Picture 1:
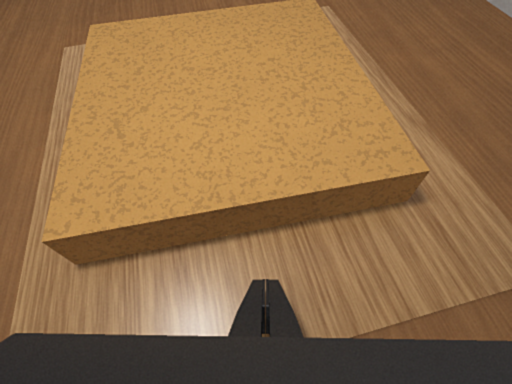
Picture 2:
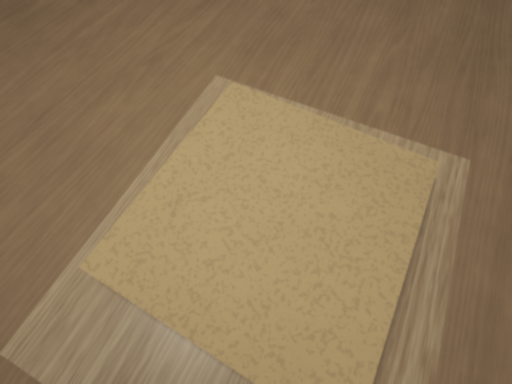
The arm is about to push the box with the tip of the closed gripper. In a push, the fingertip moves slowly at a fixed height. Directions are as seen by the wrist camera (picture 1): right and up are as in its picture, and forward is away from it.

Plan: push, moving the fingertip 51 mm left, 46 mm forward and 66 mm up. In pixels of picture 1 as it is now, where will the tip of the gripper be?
[188, 170]

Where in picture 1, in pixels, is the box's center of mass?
[223, 98]

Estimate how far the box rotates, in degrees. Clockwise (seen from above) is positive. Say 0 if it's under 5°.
13

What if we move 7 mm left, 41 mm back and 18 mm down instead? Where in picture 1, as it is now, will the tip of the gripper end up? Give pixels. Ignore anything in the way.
[250, 372]
